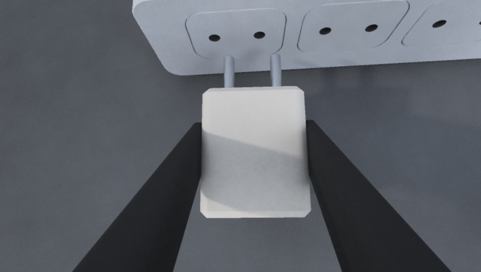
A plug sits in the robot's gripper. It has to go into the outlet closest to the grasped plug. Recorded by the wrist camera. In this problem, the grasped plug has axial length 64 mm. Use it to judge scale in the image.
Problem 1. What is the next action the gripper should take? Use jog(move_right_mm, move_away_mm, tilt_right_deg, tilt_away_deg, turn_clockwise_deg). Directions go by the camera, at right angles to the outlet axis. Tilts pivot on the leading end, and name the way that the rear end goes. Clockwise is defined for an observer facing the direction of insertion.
jog(-5.9, 0.0, 2, -4, 0)
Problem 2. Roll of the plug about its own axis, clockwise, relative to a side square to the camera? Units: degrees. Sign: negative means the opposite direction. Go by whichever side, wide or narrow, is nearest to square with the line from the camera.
0
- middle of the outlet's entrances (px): [236, 36]
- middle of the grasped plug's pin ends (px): [252, 56]
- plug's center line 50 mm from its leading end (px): [254, 178]
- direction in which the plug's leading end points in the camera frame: [-0.01, -0.98, 0.22]
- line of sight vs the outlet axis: 54 degrees
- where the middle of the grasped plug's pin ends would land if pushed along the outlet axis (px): [250, 35]
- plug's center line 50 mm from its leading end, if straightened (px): [258, 177]
